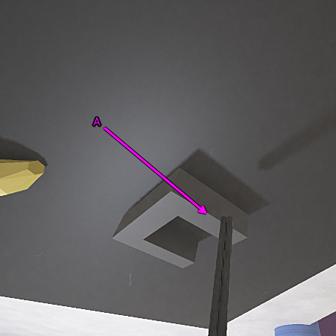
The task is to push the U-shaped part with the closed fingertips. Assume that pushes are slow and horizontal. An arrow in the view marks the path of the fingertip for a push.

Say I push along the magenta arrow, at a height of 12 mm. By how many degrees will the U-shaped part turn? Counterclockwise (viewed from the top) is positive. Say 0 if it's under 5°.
-32
